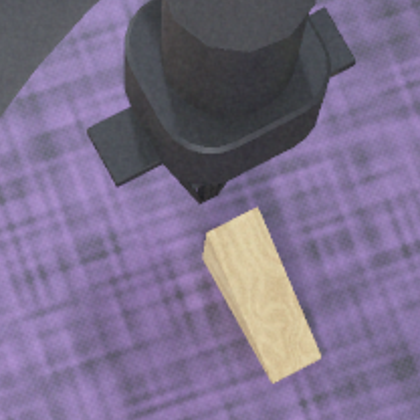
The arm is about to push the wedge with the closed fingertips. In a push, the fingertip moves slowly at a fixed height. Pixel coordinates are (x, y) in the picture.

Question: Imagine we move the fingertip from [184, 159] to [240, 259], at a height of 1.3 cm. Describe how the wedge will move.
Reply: It slides along with almost no turn.
